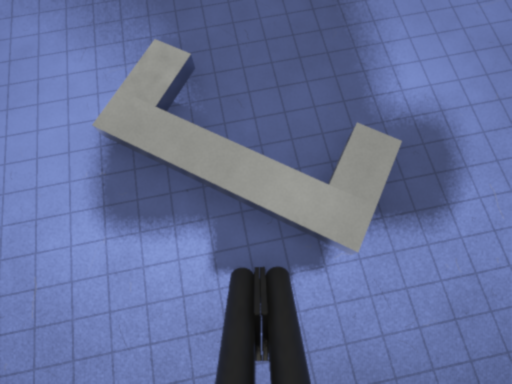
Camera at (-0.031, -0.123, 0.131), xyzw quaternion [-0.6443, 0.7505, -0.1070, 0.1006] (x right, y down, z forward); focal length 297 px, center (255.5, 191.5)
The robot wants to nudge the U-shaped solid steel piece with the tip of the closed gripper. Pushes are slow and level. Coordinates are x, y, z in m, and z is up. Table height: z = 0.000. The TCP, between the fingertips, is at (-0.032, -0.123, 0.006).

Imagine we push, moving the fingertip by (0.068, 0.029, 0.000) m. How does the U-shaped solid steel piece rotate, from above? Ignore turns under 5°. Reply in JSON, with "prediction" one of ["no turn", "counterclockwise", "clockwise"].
{"prediction": "clockwise"}

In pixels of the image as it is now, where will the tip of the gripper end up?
(174, 145)

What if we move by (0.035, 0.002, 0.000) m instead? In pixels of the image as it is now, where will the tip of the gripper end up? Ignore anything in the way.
(242, 204)

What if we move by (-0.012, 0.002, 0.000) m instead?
(258, 321)
